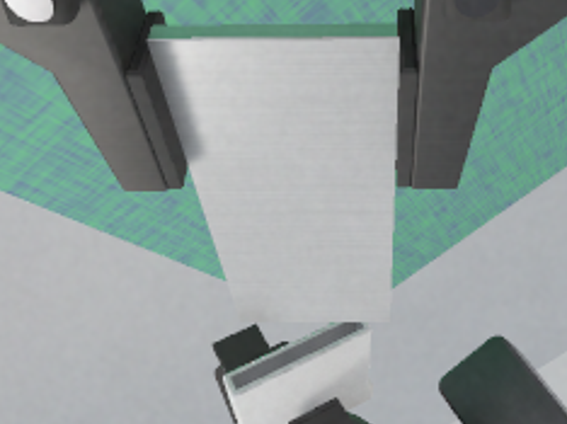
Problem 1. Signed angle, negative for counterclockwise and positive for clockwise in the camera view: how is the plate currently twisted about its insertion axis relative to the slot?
31°

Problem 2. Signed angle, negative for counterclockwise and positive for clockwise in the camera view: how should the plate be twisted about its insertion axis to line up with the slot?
-31°

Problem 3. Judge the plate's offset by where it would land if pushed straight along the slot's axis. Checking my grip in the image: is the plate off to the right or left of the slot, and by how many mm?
Right, 4.1 mm

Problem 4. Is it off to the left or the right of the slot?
right

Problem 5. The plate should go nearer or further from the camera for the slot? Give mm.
Nearer, 2.2 mm.

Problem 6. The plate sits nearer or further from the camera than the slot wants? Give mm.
Further, 2.2 mm.

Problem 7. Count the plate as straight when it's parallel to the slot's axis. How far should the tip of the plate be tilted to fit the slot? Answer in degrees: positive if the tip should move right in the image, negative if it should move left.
-2°

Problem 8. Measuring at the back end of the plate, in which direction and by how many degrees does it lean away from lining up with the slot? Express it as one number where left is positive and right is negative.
+2°
